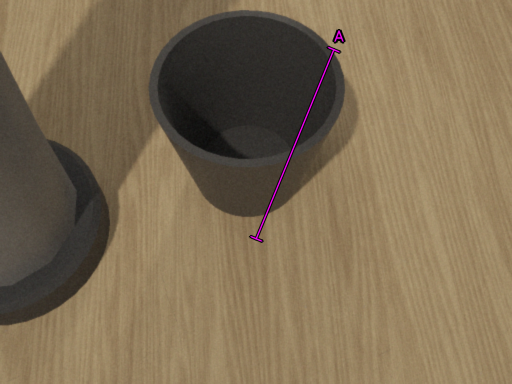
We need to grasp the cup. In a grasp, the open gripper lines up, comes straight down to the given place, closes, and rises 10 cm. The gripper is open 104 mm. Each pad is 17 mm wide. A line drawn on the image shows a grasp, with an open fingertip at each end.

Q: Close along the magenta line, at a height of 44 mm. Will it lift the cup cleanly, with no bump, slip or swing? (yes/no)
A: yes

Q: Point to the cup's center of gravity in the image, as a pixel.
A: (247, 134)
